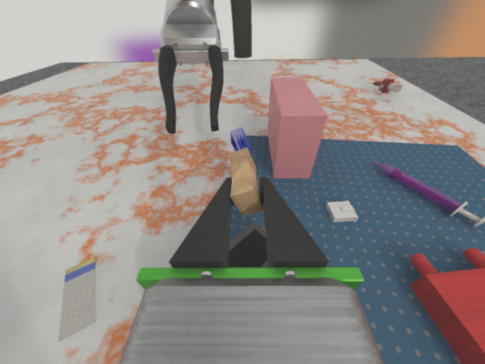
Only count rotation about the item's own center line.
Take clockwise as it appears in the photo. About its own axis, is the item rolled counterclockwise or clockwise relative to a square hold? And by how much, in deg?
19° counterclockwise
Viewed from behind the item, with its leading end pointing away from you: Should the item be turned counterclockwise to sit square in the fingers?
no
